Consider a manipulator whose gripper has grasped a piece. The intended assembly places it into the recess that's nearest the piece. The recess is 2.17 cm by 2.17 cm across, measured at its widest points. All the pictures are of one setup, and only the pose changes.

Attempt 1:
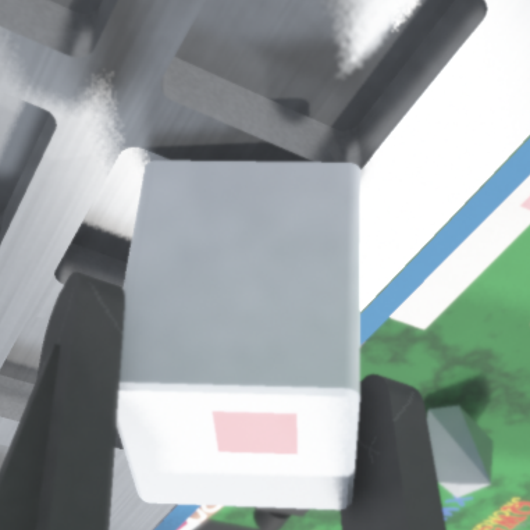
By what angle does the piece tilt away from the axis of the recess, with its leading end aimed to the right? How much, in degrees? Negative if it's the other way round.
4
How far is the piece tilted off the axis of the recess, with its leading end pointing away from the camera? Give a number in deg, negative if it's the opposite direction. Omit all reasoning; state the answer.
-3
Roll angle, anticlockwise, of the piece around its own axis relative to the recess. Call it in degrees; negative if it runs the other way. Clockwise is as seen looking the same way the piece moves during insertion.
31
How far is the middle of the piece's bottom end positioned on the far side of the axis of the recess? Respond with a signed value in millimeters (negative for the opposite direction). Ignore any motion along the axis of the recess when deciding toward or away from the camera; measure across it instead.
-4.7
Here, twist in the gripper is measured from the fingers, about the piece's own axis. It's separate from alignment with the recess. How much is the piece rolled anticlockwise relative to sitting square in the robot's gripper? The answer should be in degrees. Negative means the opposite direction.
32
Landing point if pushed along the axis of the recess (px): (256, 220)
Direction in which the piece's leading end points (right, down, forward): [0.06, -0.83, 0.55]

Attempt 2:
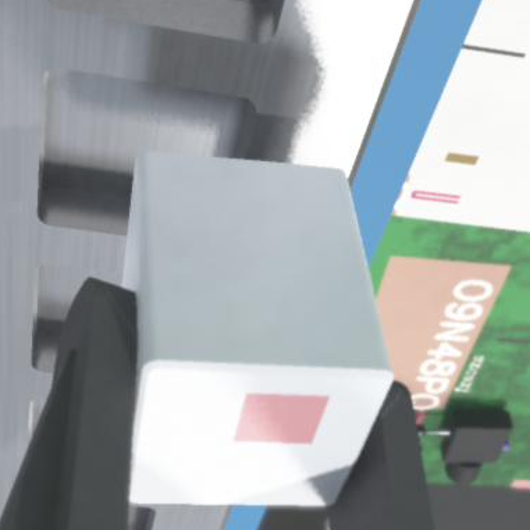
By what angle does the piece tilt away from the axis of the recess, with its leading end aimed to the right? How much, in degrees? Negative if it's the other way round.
-4
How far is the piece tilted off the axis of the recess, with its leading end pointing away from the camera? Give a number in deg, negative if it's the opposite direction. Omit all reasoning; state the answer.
2
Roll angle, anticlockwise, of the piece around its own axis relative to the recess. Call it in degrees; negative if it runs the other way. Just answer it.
1
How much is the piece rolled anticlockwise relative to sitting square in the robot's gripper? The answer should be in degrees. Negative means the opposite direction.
18
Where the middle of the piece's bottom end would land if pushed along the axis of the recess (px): (227, 170)
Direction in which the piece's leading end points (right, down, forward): [-0.10, -0.79, 0.61]

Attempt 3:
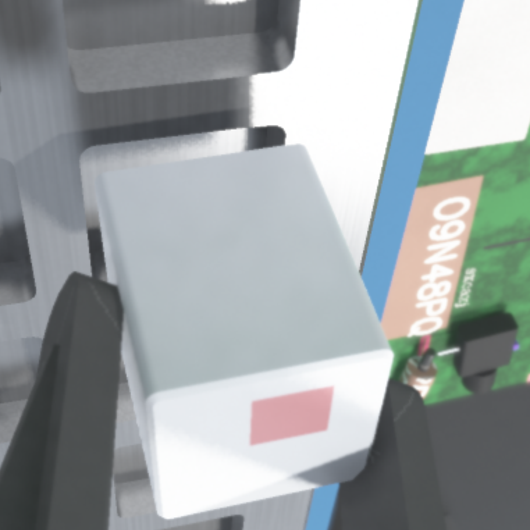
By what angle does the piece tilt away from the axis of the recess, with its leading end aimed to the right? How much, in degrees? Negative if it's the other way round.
0
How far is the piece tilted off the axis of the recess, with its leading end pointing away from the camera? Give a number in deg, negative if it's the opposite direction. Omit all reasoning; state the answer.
0
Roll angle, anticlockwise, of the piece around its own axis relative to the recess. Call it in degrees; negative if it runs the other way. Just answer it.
2
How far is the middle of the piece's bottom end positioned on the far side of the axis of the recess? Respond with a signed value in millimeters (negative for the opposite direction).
-4.7
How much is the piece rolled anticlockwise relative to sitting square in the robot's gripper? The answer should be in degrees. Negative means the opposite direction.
28
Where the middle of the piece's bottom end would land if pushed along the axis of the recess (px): (187, 179)
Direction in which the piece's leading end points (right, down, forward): [-0.25, -0.80, 0.55]

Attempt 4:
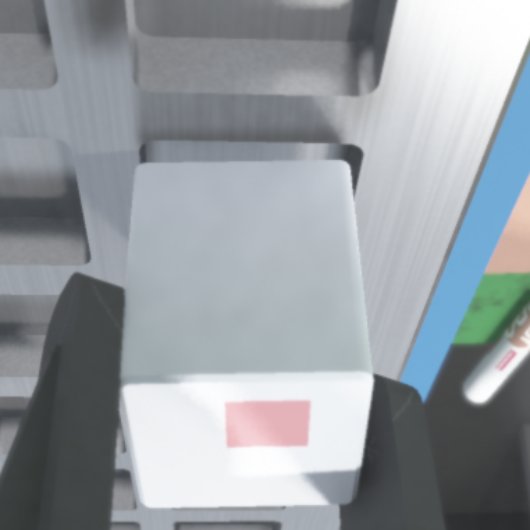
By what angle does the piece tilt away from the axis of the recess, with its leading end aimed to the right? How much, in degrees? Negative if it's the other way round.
0
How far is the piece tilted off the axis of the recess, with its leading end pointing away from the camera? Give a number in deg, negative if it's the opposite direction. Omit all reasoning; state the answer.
11
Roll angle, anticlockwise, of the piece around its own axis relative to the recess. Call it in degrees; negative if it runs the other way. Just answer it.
3
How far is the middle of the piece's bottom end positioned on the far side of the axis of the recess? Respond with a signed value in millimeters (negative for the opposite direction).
-0.2
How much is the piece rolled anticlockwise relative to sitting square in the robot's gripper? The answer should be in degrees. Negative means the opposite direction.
29
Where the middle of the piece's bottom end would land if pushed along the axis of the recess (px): (243, 209)
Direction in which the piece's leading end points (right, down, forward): [-0.02, -0.80, 0.60]

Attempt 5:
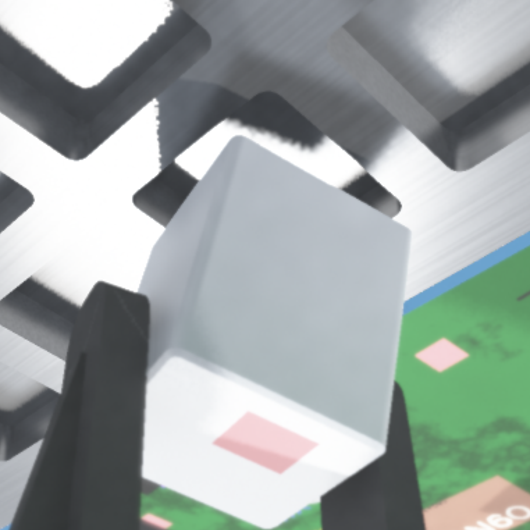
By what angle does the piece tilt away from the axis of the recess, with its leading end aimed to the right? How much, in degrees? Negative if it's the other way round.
8
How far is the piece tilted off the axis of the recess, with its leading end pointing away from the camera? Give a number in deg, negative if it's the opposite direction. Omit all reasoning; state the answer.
-1
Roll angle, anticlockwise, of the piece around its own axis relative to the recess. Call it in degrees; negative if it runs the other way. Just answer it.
16
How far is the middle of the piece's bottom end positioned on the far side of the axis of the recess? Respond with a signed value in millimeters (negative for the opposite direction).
-1.3
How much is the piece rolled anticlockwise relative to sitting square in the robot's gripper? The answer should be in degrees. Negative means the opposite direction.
0
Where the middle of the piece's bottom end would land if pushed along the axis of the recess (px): (278, 195)
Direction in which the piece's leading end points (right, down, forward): [0.18, -0.80, 0.57]

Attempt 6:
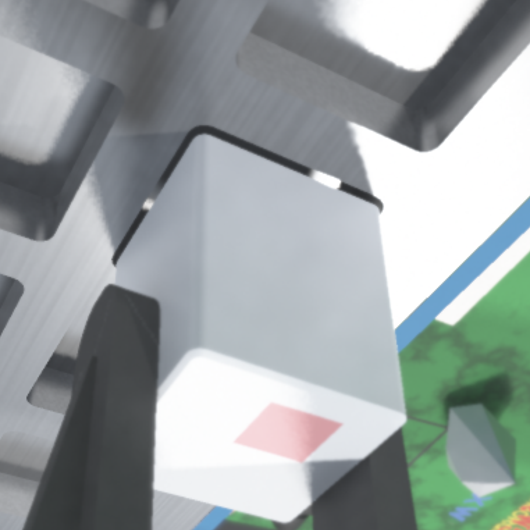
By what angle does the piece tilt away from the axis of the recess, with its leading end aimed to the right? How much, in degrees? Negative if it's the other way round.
0
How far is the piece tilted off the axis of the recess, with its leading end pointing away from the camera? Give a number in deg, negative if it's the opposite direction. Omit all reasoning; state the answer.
0
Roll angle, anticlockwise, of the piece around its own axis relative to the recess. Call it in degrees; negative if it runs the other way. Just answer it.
0
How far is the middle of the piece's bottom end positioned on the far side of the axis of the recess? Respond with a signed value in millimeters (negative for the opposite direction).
0.0
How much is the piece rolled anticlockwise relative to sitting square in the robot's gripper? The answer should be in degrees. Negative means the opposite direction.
0
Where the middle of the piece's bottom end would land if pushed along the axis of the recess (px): (244, 235)
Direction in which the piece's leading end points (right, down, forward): [-0.02, -0.80, 0.60]

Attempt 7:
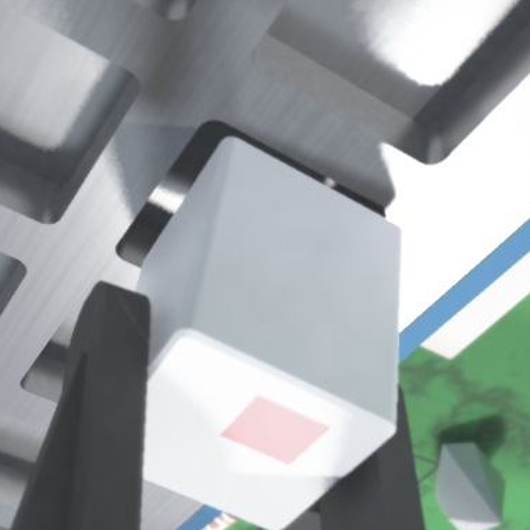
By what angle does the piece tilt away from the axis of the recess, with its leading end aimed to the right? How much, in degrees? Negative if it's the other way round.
4
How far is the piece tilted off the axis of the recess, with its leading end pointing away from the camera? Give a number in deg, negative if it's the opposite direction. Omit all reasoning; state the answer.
2
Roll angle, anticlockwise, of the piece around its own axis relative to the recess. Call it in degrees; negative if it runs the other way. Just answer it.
3
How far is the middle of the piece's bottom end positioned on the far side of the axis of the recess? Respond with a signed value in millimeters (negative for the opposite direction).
0.2
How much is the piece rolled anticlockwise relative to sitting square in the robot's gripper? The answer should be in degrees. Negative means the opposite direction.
0
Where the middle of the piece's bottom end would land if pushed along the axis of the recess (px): (269, 237)
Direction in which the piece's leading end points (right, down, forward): [0.12, -0.75, 0.65]

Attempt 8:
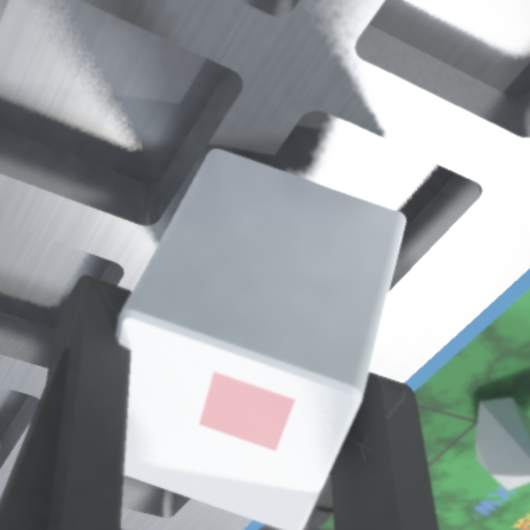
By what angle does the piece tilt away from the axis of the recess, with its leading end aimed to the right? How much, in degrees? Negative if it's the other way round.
14
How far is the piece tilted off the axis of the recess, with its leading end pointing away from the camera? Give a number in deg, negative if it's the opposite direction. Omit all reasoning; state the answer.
11
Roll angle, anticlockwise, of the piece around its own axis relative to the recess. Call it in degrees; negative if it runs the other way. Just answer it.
17
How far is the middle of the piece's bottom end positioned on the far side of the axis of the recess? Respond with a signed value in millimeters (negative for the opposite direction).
0.9
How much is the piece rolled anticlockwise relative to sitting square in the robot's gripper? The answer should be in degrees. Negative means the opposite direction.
17
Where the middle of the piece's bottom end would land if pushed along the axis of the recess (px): (283, 231)
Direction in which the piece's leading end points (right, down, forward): [0.24, -0.68, 0.70]
